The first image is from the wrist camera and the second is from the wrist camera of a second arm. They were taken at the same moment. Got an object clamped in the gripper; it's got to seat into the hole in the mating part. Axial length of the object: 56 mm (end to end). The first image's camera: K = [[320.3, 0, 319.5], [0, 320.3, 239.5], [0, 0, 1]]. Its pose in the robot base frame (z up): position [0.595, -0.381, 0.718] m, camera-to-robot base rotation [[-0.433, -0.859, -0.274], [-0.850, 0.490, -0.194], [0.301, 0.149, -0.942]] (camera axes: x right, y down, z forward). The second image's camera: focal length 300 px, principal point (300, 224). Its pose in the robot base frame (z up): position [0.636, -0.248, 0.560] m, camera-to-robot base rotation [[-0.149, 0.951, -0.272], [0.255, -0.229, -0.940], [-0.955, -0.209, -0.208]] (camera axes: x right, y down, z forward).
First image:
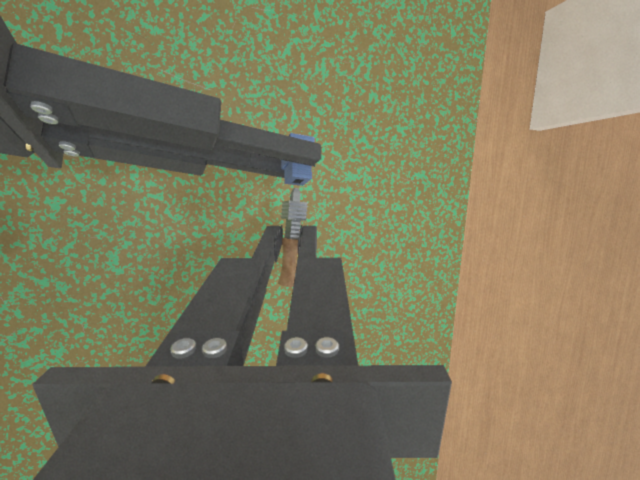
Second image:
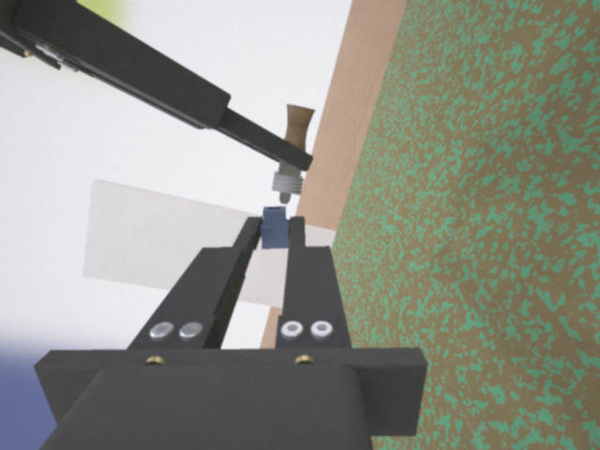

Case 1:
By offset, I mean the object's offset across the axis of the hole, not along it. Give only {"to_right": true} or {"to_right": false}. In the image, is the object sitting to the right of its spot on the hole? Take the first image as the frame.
{"to_right": false}

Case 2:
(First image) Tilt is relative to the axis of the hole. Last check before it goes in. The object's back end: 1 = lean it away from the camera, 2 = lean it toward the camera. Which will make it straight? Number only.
2

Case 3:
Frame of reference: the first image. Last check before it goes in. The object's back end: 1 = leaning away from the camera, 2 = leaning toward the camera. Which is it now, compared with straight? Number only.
1

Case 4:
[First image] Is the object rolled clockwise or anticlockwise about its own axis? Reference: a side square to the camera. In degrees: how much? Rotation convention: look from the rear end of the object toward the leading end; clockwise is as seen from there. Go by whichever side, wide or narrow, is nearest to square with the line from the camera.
Can't tell exactly from this view: probably between 23° clockwise and 16° anticlockwise. I'd look again from closer, or from another side.

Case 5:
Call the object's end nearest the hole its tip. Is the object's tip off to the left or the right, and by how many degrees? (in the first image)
The right, 6°

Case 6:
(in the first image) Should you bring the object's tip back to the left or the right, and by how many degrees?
The left, 6°

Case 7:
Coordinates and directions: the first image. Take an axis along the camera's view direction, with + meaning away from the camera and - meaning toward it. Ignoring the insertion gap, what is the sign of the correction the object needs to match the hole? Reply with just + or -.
-

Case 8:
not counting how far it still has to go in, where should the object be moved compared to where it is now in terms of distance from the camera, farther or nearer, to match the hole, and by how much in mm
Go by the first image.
nearer, 5 mm

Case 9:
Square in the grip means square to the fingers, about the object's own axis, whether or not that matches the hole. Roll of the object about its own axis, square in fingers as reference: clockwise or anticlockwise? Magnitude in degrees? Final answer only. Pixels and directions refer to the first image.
Clockwise, 20°
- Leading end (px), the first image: (295, 188)
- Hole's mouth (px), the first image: (297, 181)
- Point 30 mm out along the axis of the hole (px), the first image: (298, 233)
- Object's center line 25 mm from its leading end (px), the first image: (292, 231)
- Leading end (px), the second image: (283, 203)
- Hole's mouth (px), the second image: (274, 208)
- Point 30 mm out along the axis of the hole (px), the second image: (272, 157)
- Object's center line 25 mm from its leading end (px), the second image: (291, 162)
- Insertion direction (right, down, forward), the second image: [0.01, 0.95, 0.30]
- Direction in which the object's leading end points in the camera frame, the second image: [-0.19, 0.93, 0.31]
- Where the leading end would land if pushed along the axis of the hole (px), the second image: (283, 207)
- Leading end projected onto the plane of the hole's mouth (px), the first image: (295, 184)
